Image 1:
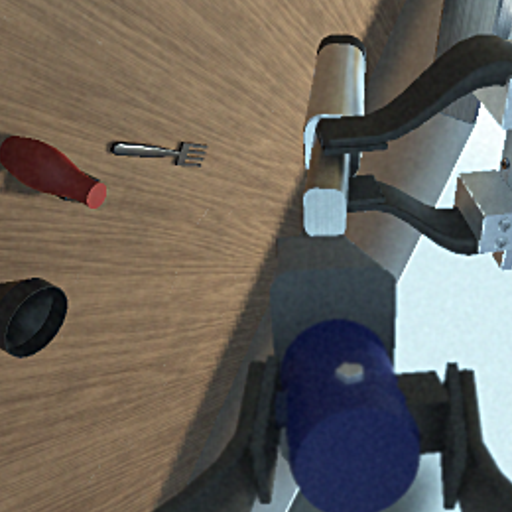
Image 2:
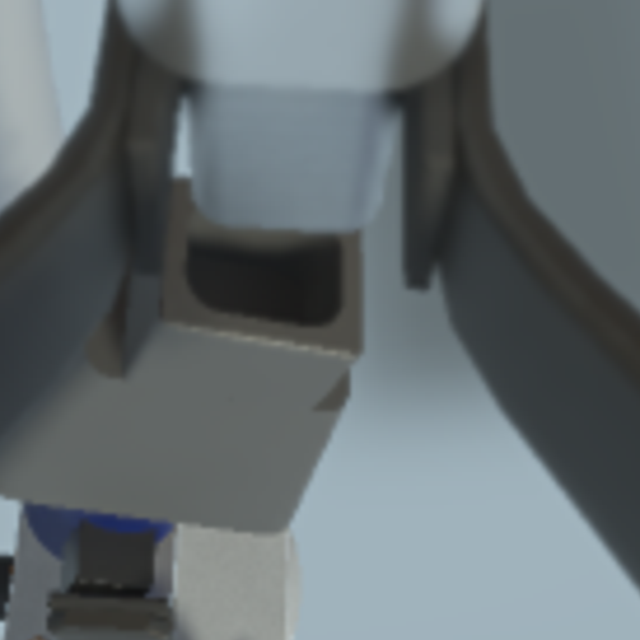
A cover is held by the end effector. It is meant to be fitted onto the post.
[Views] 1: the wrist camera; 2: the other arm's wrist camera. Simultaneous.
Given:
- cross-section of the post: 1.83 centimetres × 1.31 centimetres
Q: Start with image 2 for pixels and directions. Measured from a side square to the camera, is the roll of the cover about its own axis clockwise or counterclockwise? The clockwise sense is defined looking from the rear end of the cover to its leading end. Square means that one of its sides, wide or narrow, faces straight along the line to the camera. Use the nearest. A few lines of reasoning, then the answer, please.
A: Across its leading end, its midline runs from [164, 244] to [364, 281]
Square to the camera, that would run from [182, 199] to [351, 328]
So it's rolled about 30° clockwise
=> Clockwise

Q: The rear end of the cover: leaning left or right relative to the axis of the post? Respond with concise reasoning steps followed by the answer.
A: Leading end at [266, 263]
50 mm back along its center line: [152, 419]
If it were straight, that would be at [263, 370]
The difference has a component of 107.3 px left
At about 7.04 px/mm, that's 107.3 / 7.04 = 15.2 mm
Its rear end leans asin(15.2 / 50) = 18° that way, so its leading end points right
=> Left

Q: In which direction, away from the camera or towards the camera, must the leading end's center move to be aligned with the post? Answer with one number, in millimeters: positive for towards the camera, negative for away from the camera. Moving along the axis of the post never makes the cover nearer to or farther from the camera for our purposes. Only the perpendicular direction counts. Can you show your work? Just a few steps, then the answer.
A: Image 2: leading end at [266, 263], post at [288, 163]
Image 1: leading end at [312, 278], post at [324, 214]
Let g be the gap along the axis, d the offset away from image 2's camera, and s the offset to the right in image 2
s ≈ -2.0 mm
In image 2 it looks 11.6 mm out along the axis: 0.36 g - 0.93 d - 0.02 s = 11.6
In image 1 it looks 17.7 mm out along the axis: 0.55 g + 0.08 d + 0.83 s = 17.7
Solving: g = 35.0 mm, d = 1.1 mm
=> 1.1

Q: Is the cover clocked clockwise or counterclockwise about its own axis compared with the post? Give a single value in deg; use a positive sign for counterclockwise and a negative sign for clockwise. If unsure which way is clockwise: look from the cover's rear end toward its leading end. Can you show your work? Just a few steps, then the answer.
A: Across its leading end, its midline runs from [164, 244] to [364, 281]
Matched to the post, that would run from [164, 244] to [364, 281]
So it's rolled about 0°
=> 0

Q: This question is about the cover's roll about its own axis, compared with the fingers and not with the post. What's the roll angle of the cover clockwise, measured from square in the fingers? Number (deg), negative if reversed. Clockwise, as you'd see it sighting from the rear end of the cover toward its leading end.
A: -2

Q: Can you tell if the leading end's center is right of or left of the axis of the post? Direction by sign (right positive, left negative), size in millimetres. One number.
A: -2.0

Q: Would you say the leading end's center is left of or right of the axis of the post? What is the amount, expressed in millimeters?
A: 2.0 mm left

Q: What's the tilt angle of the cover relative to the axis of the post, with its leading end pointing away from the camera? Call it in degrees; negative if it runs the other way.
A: 10

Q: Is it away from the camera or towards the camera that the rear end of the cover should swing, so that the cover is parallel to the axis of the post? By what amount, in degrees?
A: 10° away
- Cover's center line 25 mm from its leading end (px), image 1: [321, 315]
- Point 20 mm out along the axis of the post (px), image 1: [320, 252]
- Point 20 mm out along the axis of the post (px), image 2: [285, 231]
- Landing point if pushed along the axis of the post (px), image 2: [268, 152]
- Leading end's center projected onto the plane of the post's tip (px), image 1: [321, 208]

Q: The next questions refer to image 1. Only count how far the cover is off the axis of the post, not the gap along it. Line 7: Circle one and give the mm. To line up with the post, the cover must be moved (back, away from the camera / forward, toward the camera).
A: Back, away from the camera, 1.9 mm

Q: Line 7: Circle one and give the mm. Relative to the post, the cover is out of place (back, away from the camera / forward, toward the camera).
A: Forward, toward the camera, 1.9 mm

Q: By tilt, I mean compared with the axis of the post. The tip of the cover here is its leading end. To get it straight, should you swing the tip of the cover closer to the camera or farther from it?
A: closer

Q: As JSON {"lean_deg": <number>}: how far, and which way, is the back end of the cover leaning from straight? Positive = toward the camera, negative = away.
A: {"lean_deg": 19}
